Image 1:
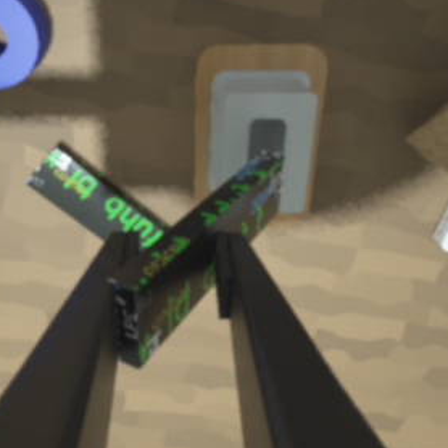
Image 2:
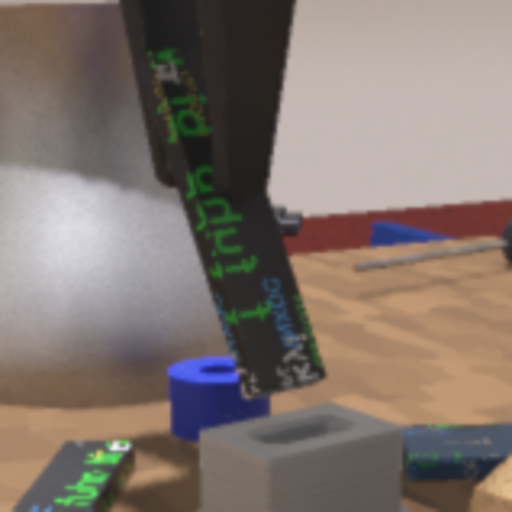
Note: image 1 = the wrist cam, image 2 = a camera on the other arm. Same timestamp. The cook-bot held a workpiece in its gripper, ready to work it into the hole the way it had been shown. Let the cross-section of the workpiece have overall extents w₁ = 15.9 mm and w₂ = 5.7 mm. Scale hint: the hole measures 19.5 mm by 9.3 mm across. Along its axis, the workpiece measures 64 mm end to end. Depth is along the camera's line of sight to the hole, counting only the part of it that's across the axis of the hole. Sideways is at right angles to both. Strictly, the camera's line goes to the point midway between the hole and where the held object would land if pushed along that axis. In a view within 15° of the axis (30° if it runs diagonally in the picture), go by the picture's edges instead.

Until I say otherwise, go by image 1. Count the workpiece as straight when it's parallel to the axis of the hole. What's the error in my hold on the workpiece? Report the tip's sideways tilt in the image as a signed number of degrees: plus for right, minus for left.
26.9°

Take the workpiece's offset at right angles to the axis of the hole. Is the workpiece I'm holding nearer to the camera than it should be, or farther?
It's farther than it should be.

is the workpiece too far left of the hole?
yes

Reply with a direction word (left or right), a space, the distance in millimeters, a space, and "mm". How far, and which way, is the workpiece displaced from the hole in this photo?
left 1.4 mm
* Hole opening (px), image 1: [266, 156]
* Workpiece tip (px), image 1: [270, 181]
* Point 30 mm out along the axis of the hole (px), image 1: [288, 206]
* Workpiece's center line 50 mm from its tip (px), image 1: [169, 281]
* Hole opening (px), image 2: [301, 429]
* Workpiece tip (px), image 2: [286, 388]
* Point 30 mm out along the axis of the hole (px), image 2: [301, 266]
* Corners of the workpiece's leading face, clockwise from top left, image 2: [244, 401], [259, 391], [328, 376], [312, 386]
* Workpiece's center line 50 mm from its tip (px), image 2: [203, 129]
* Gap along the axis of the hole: 8.4 mm
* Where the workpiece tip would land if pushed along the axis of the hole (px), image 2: [286, 432]
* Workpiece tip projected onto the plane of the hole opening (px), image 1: [265, 169]
